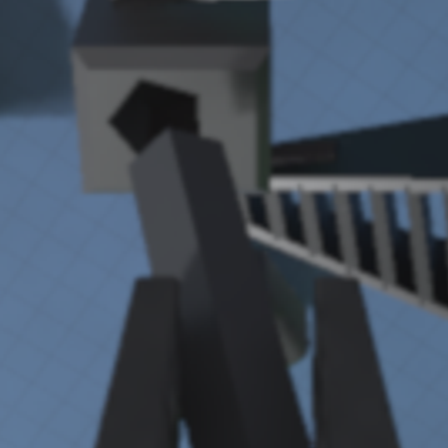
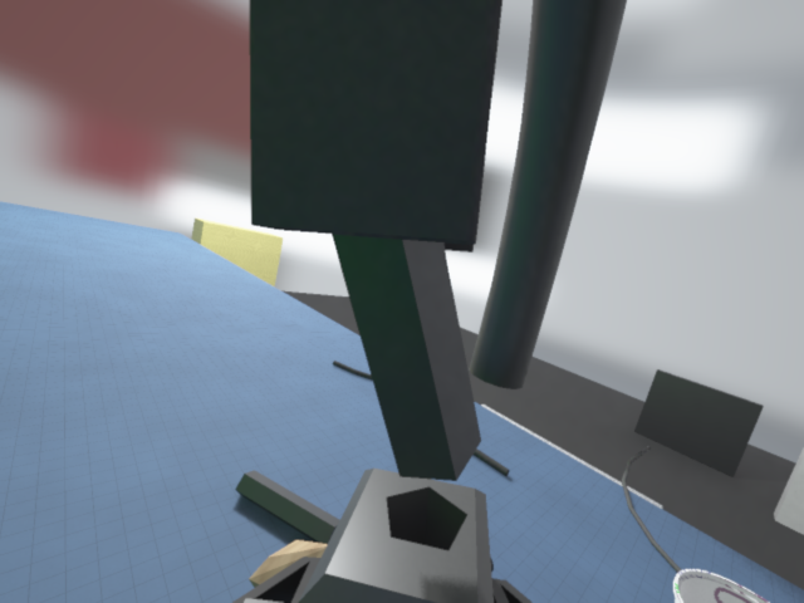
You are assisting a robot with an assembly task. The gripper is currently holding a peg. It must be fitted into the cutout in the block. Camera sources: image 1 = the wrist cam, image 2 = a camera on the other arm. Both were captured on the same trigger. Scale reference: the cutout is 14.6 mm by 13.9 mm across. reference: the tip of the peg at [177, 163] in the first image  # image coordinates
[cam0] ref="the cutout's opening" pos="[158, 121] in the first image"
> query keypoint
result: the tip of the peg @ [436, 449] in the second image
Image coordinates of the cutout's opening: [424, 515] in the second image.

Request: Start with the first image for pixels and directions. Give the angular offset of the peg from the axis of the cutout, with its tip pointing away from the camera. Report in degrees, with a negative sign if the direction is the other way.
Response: -14

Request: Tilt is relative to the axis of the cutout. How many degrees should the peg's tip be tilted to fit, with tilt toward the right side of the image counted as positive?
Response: 14°

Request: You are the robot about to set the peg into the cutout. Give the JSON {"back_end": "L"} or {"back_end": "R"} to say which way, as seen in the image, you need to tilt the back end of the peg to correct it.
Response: {"back_end": "L"}

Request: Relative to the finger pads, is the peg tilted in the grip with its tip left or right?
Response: Left

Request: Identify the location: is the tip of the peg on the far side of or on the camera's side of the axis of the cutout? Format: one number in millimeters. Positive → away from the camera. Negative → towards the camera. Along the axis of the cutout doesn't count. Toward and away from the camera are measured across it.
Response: -1

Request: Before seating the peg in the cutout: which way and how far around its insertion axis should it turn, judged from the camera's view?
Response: counterclockwise 8°

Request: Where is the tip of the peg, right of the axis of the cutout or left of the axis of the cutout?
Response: Right
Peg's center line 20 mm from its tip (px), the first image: [205, 272]
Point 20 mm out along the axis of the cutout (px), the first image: [149, 191]
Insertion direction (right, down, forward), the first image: [-0.01, -0.49, 0.87]
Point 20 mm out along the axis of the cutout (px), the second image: [435, 403]
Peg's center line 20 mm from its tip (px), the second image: [408, 331]
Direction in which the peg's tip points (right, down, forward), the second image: [0.22, 0.93, 0.28]
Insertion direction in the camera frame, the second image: [-0.08, 0.99, 0.12]
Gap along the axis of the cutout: 14 mm
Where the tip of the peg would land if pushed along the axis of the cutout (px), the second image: [427, 532]
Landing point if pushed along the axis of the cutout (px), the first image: [182, 115]

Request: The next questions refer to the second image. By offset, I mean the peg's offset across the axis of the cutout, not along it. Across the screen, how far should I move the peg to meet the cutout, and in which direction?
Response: 1 mm to the left

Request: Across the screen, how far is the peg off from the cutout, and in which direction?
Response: 1 mm to the right
